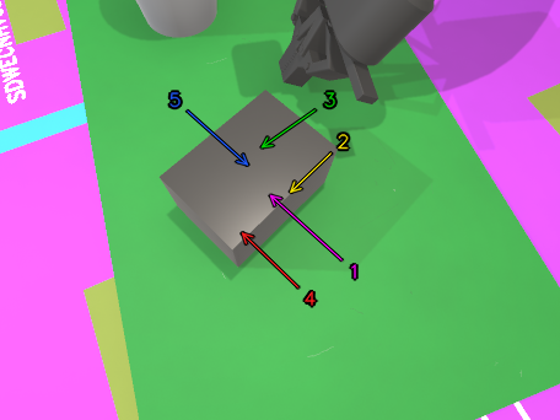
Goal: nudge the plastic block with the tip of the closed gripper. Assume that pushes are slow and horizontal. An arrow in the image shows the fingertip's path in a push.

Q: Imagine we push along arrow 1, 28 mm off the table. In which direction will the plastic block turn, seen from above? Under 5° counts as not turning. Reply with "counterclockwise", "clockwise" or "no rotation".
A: no rotation
